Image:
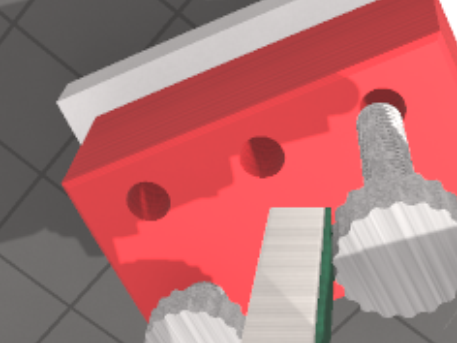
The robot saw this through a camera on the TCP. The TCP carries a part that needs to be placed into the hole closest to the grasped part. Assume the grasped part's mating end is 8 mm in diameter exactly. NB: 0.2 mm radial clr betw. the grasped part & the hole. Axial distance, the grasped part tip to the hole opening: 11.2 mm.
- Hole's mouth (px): (382, 109)
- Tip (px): (379, 122)
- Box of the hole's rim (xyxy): [358, 88, 406, 131]
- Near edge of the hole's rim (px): (381, 88)
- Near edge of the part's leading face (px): (378, 102)
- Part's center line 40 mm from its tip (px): (404, 260)
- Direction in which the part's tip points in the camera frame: [-0.08, -0.43, 0.90]
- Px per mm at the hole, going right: 5.7
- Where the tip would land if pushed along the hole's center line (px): (378, 95)
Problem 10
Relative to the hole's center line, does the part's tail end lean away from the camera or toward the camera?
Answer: Away
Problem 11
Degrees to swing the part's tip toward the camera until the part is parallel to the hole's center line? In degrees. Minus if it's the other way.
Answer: -3
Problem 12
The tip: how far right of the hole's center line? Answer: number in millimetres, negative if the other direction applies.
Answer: -0.7
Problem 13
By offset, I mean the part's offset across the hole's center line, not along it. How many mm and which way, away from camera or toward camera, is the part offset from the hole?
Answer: 2.8 mm toward the camera.
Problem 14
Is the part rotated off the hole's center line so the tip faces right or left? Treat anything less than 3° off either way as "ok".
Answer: Left
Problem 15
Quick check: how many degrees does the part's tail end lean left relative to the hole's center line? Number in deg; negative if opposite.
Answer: -4
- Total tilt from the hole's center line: 5°
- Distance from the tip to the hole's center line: 2.9 mm
